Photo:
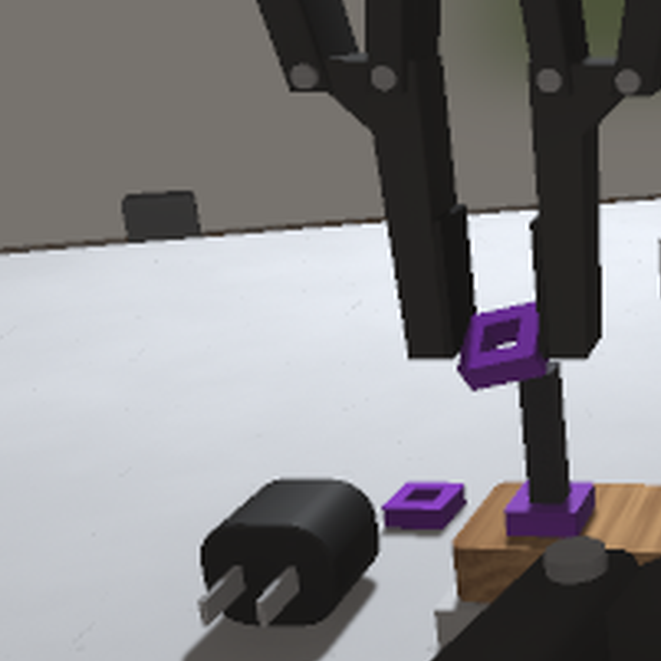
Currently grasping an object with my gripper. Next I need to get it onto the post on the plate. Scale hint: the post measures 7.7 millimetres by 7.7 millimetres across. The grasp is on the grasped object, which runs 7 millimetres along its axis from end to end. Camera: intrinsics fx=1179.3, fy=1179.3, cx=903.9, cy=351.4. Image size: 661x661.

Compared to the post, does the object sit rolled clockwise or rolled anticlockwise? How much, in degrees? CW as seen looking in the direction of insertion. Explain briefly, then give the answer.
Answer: Across its lower end, its midline runs from (477, 363) to (551, 347)
Matched to the post, that would run from (477, 361) to (550, 349)
So it's rolled about 4° anticlockwise
=> 4 deg anticlockwise

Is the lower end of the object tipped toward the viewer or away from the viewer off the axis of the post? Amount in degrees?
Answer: 23 deg away

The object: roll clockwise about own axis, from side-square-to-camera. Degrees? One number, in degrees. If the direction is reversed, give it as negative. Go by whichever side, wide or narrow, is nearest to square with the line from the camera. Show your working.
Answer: Across its lower end, its midline runs from (477, 363) to (551, 347)
Square to the camera, that would run from (479, 376) to (548, 334)
So it's rolled about 29° clockwise
=> +29

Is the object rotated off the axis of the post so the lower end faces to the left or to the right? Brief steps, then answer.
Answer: Lower end at (514, 355)
10 mm back along its center line: (493, 324)
If it were straight, that would be at (509, 311)
The difference has a component of 17.6 px to the left
At about 4.94 px/mm, that's 17.6 / 4.94 = 3.6 mm
Its top leans asin(3.6 / 10) = 21° that way, so its lower end points to the right
=> right

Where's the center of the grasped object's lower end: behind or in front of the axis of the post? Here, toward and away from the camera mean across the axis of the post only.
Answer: in front

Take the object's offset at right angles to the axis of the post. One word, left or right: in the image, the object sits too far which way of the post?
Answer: left

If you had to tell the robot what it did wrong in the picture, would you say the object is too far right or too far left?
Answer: I'd say it's too far left.

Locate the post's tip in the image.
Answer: (538, 366)

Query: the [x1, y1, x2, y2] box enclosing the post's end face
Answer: [517, 361, 560, 373]

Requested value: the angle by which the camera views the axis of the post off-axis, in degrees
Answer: 71

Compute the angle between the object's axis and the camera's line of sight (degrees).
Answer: 52

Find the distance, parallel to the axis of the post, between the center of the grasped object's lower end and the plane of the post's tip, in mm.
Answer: 7.7 mm

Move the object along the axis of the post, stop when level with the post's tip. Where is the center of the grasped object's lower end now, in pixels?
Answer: (517, 388)

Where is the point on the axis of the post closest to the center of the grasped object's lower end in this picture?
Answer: (536, 335)
